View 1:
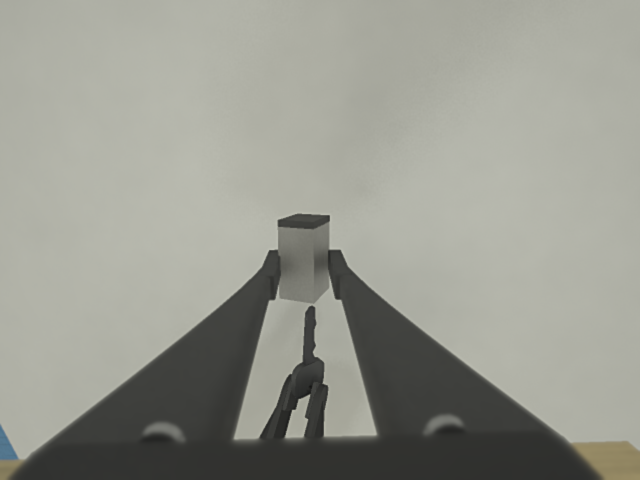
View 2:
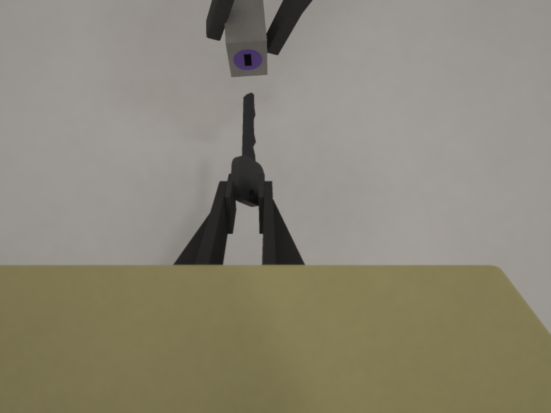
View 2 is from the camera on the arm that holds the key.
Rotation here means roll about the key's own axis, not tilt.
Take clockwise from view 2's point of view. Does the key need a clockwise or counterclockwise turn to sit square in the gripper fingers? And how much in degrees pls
31° clockwise

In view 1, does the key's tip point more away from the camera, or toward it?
toward
